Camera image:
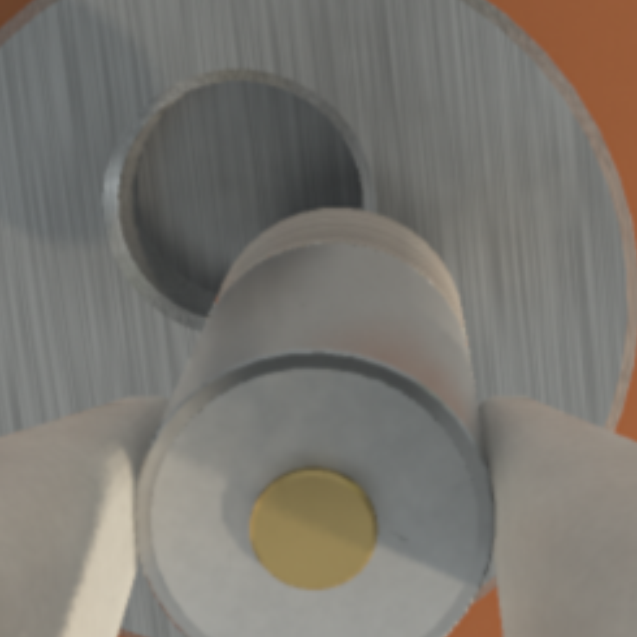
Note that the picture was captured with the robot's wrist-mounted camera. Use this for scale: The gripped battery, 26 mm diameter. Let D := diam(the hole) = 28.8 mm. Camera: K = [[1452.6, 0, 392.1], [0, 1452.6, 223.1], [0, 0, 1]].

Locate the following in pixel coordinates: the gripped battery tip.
(339, 327)
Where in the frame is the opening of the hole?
(239, 205)
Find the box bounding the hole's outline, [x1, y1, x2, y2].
[115, 81, 362, 326]
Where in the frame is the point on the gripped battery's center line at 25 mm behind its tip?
(329, 407)
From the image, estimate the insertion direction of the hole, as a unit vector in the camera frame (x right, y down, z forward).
[-0.02, -0.14, 0.99]
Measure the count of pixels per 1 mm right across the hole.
8.6
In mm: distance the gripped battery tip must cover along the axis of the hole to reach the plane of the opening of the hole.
Hard to tell when looking along the axis: roughly 15 to 33 mm. A side view would settle it.
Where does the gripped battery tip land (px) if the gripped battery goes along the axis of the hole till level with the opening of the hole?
(341, 294)
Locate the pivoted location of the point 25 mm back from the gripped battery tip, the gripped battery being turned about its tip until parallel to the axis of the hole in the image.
(335, 389)
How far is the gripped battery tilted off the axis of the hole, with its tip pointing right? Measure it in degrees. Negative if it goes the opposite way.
1.3
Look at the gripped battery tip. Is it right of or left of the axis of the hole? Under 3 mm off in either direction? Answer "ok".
Right
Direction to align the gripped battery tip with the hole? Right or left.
Left
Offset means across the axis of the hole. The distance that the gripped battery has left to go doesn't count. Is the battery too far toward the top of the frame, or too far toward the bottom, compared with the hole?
Too far toward the bottom
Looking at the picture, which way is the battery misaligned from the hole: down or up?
Down
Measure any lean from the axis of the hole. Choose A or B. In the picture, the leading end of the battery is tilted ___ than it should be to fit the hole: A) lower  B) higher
B
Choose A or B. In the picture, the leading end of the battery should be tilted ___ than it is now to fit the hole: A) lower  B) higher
A
